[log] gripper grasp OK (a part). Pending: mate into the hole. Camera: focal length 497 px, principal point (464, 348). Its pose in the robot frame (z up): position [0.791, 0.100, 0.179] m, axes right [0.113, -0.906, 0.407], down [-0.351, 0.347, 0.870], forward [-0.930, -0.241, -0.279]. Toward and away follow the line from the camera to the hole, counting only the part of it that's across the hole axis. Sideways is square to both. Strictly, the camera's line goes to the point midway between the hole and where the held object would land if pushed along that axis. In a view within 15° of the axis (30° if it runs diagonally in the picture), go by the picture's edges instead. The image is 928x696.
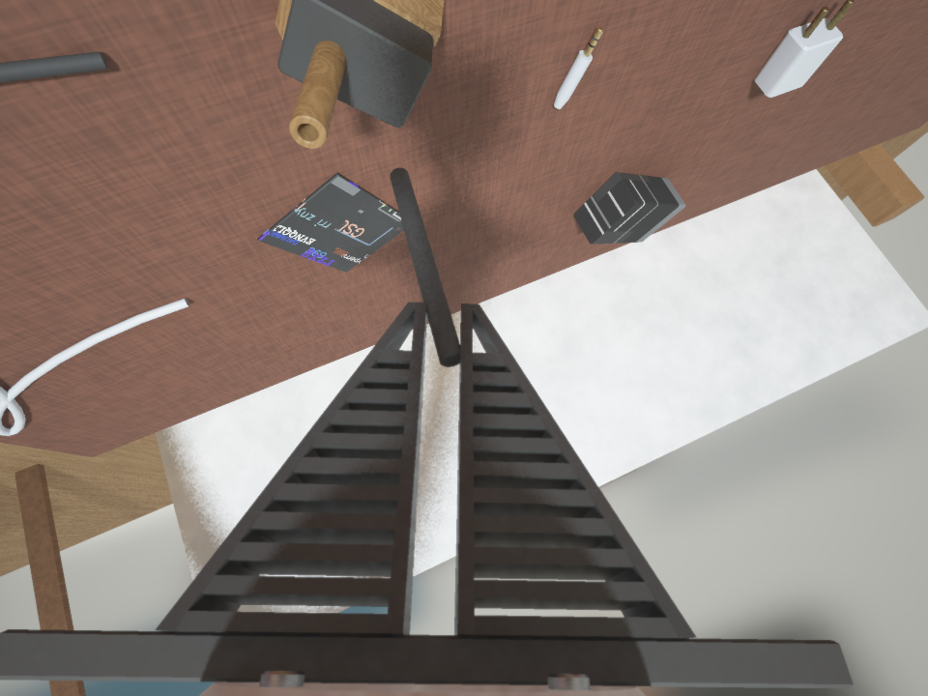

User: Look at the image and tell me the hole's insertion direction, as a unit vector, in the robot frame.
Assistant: [-0.20, -0.43, -0.88]
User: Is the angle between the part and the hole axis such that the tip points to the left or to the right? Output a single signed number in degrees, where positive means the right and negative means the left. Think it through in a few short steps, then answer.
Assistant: Tip at (399, 175)
50 mm back along its center line: (439, 316)
If it were straight, that would be at (380, 323)
The difference has a component of 53.5 px to the right
At about 4.48 px/mm, that's 53.5 / 4.48 = 11.9 mm
Its back end leans asin(11.9 / 50) = 14° that way, so its tip points to the left
Answer: -14
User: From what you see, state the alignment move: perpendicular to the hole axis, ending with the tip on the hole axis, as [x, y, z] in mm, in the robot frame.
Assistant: [1.5, 23.5, -11.9]
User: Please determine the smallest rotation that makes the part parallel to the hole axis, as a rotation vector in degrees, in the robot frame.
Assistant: [-14, -1, 4]
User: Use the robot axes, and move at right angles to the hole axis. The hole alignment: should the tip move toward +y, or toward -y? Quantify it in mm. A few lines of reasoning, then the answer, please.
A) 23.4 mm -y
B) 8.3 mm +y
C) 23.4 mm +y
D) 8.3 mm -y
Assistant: Move to the right ≈ -26.0 mm, along [-0.23, -0.85, 0.47]
Move away from the viewer ≈ 4.6 mm, along [-0.95, 0.29, 0.07]
y: -26.0 × -0.85 + 4.6 × 0.29 = 23.4 mm
Answer: C
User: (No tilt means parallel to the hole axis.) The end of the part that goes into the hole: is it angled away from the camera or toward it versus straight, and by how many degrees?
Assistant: Away from the camera, 6°
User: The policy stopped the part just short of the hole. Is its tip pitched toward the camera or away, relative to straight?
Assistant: Its tip is pitched away from the camera.
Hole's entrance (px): (307, 133)
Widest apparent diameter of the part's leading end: 19 px
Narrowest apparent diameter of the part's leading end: 16 px
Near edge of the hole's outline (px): (308, 124)
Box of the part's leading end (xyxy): [389, 166, 408, 183]
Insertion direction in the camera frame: [0.01, -0.84, 0.54]
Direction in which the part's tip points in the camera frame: [-0.25, -0.81, 0.53]
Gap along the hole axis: 11.6 mm
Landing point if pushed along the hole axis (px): (402, 148)
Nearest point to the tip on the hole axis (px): (300, 160)
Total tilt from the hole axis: 15°
